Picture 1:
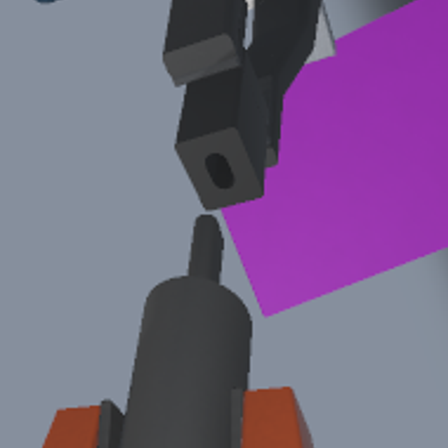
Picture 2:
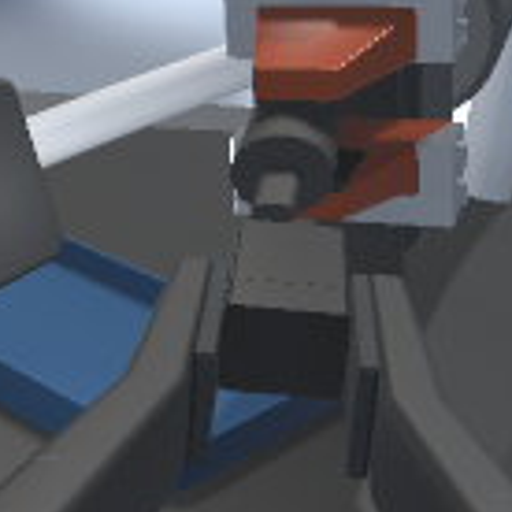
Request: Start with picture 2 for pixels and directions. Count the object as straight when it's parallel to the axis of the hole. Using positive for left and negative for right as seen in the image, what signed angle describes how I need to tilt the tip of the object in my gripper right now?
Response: -3°

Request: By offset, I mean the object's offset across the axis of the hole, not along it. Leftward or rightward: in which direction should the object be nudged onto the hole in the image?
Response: Rightward

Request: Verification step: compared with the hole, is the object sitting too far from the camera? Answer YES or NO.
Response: YES
